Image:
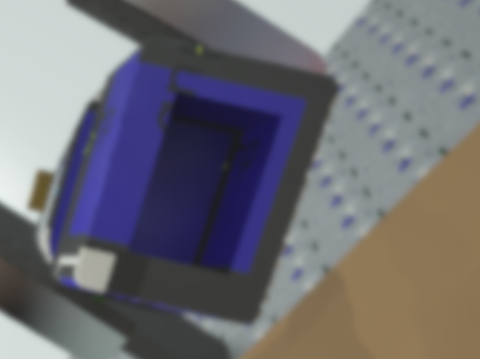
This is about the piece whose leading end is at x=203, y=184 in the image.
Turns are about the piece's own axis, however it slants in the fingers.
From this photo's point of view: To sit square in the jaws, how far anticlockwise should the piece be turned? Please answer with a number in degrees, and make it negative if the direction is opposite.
-20
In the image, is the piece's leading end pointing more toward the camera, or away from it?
toward
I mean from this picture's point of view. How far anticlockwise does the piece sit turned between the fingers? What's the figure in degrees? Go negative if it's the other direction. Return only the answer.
20
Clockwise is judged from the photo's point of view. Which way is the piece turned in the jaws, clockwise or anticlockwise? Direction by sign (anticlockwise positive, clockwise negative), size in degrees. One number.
20
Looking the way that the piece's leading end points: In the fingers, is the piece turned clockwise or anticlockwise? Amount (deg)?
clockwise, 20°
